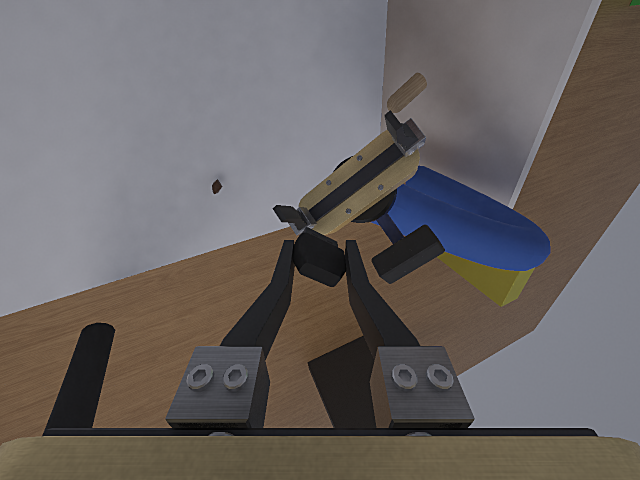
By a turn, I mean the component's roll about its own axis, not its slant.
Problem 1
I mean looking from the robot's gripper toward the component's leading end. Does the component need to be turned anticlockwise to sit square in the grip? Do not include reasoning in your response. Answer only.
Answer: Yes

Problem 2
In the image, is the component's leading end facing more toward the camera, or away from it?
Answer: Away
